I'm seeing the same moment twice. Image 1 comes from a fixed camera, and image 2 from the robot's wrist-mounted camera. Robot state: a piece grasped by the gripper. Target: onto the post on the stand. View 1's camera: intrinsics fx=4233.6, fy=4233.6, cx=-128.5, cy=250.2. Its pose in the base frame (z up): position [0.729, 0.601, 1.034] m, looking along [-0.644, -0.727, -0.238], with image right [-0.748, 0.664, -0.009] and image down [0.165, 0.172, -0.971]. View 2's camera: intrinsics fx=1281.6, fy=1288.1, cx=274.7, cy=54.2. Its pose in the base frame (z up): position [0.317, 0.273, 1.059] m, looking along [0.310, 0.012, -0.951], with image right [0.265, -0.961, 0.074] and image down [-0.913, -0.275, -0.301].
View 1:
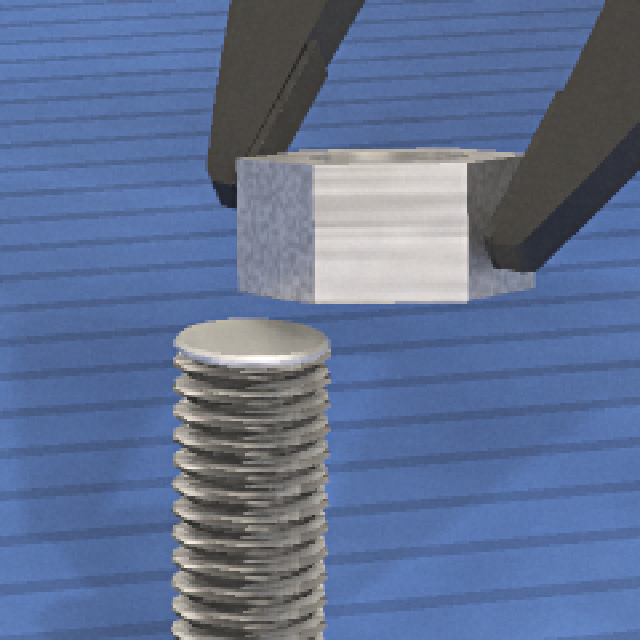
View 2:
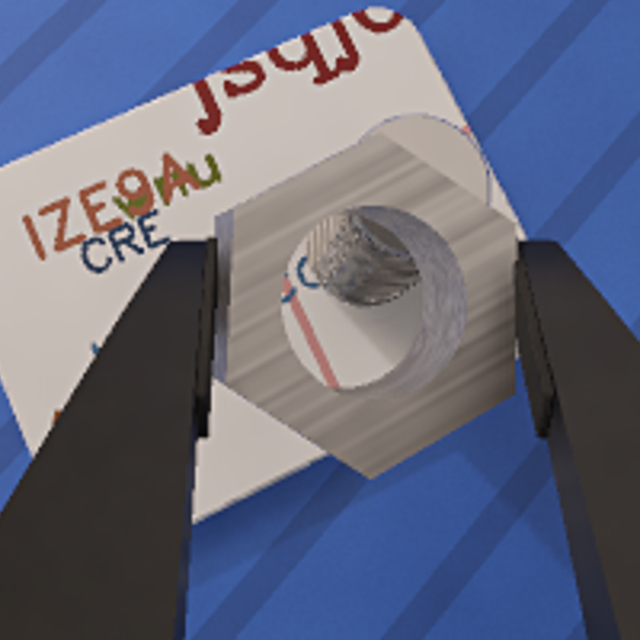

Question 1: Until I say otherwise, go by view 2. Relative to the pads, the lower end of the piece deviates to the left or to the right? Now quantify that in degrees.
10° left

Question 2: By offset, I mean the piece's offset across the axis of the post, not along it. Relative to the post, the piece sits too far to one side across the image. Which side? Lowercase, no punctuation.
left

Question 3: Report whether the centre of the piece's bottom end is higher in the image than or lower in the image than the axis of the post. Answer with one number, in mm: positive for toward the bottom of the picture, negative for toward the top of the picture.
15.2

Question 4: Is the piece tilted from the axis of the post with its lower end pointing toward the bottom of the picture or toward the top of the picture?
Up
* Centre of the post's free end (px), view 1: (252, 337)
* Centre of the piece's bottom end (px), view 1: (386, 291)
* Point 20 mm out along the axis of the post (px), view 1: (254, 179)
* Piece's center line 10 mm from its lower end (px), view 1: (385, 212)
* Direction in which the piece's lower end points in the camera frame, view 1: [0.02, 1.00, 0.08]
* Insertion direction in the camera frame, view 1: [0.01, 0.97, 0.24]
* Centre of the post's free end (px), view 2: (419, 184)
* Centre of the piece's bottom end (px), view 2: (341, 299)
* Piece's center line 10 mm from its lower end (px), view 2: (360, 301)
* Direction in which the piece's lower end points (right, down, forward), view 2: [-0.17, 0.17, 0.97]
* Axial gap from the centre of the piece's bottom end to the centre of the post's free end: 3.9 mm
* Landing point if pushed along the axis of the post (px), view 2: (337, 303)
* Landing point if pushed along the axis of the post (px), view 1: (385, 321)

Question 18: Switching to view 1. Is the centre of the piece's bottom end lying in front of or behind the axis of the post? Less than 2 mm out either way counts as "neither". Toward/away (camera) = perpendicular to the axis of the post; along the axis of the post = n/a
Behind

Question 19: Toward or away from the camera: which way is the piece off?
Away from the camera
